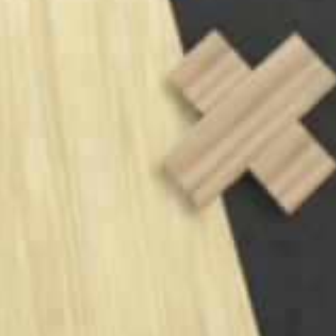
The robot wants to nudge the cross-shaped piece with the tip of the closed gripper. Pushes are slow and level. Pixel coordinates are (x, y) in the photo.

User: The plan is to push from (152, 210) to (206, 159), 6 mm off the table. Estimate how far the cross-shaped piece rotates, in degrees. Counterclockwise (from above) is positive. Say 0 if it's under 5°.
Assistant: 0
